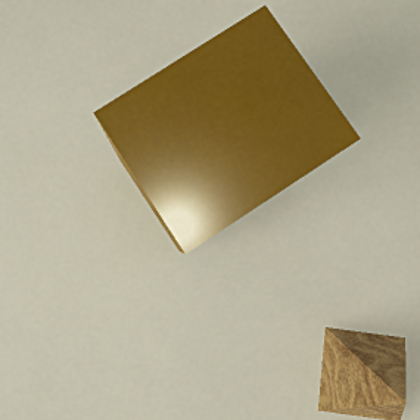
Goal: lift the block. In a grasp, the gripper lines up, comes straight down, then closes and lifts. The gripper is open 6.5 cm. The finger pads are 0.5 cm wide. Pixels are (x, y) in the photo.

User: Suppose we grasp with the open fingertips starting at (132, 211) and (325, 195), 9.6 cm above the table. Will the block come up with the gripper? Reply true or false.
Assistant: false
